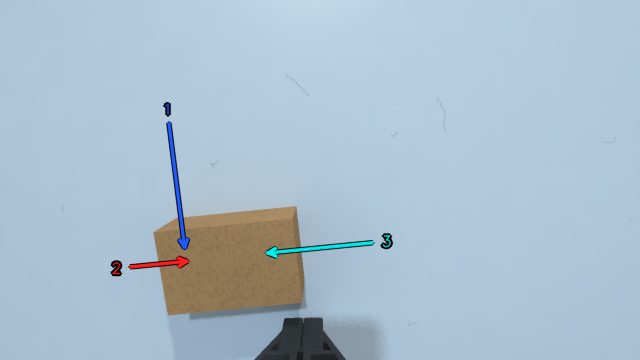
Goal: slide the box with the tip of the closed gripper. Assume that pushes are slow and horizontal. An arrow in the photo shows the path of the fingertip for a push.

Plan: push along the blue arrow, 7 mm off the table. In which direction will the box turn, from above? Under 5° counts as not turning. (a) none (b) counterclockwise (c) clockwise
b
